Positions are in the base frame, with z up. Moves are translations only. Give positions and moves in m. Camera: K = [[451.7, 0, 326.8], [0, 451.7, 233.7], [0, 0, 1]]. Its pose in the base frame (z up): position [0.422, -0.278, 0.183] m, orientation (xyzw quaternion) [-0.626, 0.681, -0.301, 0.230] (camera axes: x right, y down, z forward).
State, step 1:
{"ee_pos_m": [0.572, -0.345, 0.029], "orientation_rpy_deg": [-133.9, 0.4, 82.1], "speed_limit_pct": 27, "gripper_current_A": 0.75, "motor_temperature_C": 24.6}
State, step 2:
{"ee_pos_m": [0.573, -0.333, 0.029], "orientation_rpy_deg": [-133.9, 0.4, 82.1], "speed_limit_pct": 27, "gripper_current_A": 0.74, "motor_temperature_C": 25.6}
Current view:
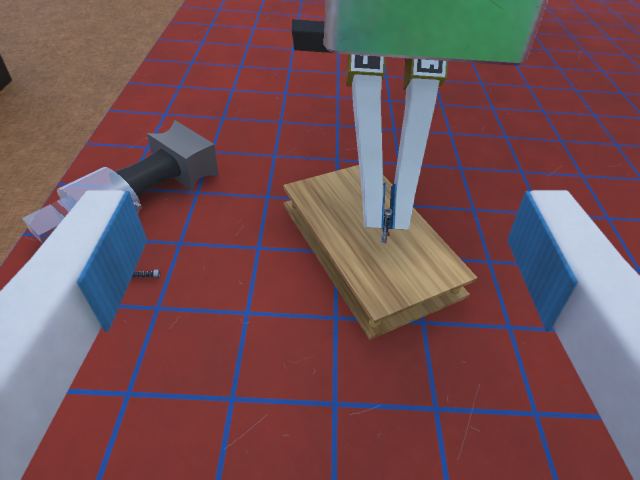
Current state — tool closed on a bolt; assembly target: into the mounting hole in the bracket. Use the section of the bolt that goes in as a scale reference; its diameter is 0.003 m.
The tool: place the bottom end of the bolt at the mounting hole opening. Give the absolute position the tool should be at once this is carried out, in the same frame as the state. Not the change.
[0.580, -0.336, 0.028]
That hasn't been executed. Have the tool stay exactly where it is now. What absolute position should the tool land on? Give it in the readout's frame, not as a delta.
[0.573, -0.333, 0.029]
